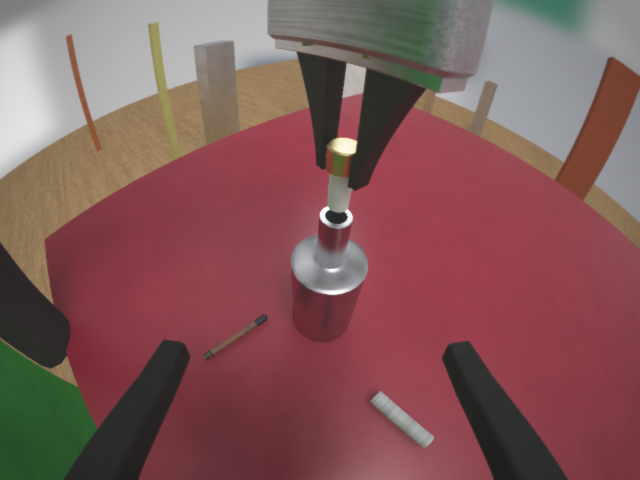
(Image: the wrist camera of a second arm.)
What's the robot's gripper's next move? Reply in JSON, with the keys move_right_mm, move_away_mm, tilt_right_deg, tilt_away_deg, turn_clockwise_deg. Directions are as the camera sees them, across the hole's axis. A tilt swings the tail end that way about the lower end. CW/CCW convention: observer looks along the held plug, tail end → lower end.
{"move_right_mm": 0.0, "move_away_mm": -0.1, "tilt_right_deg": 0, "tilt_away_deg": 0, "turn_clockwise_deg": 0}

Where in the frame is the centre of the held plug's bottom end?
(337, 205)

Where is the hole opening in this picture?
(336, 216)

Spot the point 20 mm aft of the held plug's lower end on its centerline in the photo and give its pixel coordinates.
(341, 178)

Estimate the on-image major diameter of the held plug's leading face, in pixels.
21

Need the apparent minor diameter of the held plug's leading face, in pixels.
13

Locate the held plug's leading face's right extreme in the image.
(348, 207)

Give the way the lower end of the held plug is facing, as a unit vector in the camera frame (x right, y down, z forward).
[-0.06, 0.68, 0.73]

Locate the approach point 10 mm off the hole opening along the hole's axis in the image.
(338, 203)

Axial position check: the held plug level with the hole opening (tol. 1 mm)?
no

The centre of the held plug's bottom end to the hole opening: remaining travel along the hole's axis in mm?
8.4 mm
